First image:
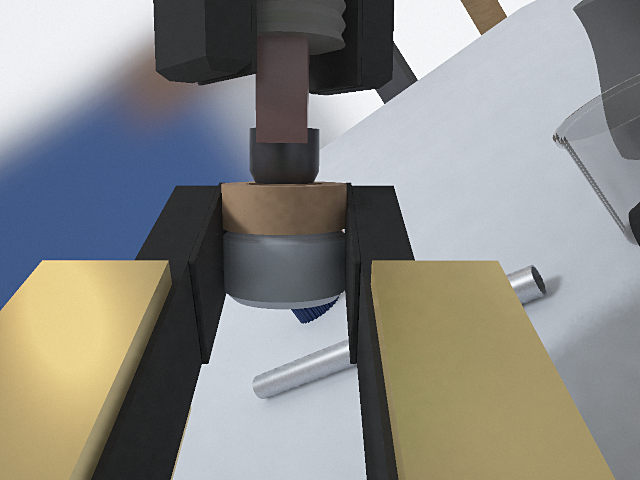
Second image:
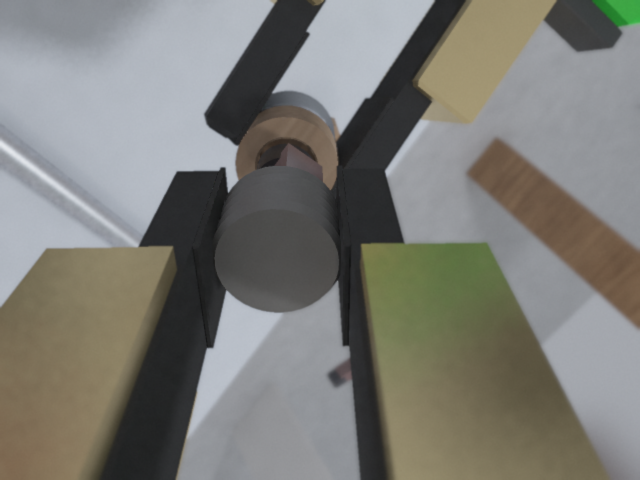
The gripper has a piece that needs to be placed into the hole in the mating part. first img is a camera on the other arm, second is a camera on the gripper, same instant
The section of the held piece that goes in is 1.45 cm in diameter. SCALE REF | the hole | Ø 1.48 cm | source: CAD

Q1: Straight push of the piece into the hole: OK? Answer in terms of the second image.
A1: Yes. It's lined up and straight, so push it straight in.
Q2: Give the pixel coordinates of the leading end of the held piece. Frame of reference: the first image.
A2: (284, 182)
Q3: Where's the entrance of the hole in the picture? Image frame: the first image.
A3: (284, 183)
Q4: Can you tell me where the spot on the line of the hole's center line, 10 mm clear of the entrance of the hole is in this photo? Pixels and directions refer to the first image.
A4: (284, 135)
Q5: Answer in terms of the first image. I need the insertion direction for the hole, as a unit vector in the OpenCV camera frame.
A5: [0.00, 0.99, 0.15]
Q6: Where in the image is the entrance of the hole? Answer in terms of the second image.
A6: (286, 166)
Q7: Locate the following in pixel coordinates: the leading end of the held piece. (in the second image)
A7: (286, 167)
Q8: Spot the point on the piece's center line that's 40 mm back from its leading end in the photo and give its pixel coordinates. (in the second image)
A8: (278, 251)
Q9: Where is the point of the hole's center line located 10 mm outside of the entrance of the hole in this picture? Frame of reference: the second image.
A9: (285, 184)
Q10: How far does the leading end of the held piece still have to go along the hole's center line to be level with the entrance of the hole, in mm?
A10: 0 mm
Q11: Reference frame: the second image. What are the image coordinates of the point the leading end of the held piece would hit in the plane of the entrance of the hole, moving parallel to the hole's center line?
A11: (286, 167)
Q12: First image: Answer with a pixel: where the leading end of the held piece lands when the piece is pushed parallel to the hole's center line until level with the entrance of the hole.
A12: (284, 183)
